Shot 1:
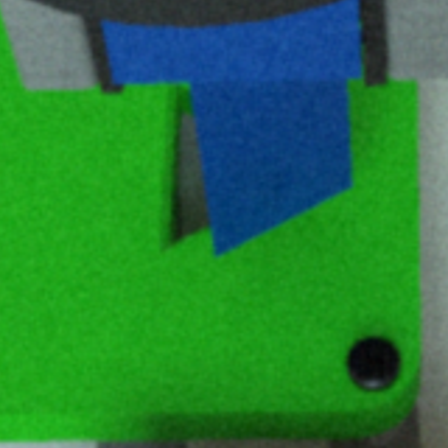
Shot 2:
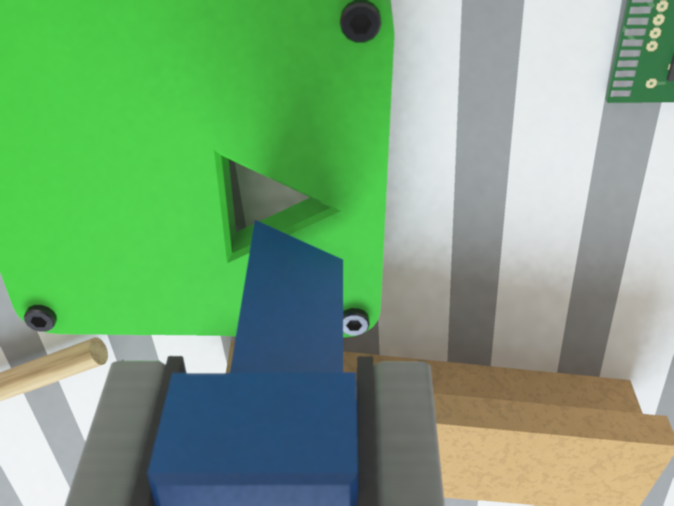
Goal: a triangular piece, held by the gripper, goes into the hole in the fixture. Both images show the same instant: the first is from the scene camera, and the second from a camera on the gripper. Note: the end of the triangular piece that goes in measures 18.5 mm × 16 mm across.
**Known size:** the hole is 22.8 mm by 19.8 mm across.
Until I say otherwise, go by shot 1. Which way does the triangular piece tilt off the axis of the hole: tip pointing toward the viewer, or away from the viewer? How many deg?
2° toward
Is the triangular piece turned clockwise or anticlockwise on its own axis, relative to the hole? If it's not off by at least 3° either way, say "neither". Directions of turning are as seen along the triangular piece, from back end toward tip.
neither
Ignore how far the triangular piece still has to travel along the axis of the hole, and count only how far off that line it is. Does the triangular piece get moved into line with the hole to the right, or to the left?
left
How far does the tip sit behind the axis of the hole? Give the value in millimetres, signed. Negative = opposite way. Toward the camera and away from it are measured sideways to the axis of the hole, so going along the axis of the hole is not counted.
-8.2
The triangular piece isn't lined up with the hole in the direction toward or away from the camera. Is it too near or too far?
Too near
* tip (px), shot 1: (262, 188)
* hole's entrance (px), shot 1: (226, 157)
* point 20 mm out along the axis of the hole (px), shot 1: (212, 70)
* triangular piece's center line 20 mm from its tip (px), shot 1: (251, 95)
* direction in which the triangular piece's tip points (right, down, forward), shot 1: [0.03, 0.56, 0.83]
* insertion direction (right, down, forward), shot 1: [0.04, 0.53, 0.85]
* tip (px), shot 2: (286, 259)
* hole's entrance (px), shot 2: (261, 210)
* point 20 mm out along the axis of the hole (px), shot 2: (250, 279)
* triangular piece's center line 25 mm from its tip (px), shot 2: (277, 353)
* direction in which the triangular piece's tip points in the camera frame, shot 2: [0.01, -0.60, 0.80]
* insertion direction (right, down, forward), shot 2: [0.01, -0.63, 0.78]
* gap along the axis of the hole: 5.6 mm
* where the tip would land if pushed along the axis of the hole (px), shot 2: (288, 241)
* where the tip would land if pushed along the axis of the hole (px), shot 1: (265, 211)
